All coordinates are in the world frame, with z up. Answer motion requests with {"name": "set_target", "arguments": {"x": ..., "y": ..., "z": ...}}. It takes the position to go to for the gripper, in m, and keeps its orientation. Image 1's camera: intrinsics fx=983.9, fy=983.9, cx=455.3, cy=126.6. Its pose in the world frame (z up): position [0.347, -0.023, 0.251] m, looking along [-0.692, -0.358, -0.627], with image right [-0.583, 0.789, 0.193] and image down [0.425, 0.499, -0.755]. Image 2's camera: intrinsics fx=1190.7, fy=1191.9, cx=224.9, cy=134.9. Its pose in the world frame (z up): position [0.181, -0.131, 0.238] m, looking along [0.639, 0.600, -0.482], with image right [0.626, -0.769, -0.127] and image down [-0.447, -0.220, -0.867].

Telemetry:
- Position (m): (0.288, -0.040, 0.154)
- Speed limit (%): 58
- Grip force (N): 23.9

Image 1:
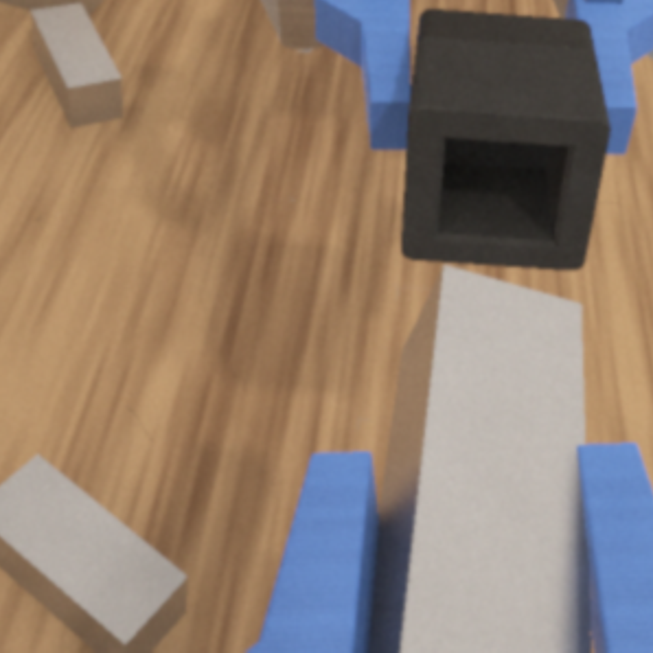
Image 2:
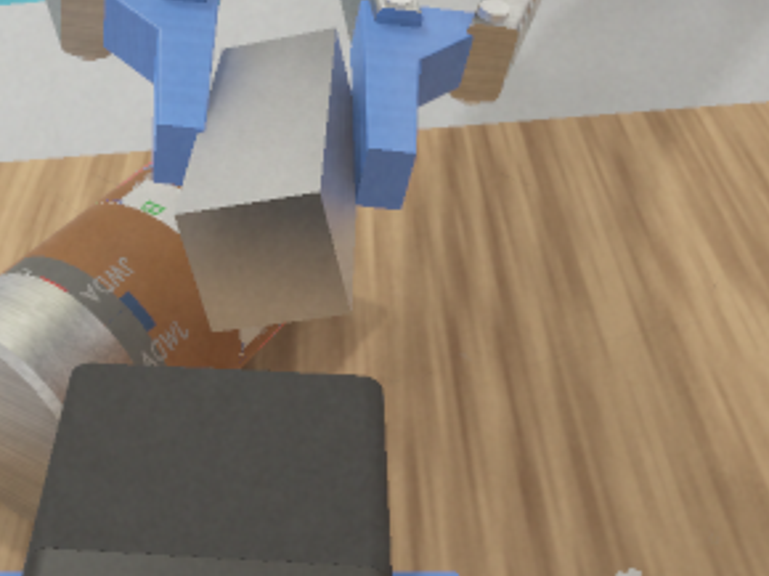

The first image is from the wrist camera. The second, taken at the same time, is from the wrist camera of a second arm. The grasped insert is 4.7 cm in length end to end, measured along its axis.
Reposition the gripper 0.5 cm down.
{"name": "set_target", "arguments": {"x": 0.288, "y": -0.040, "z": 0.149}}
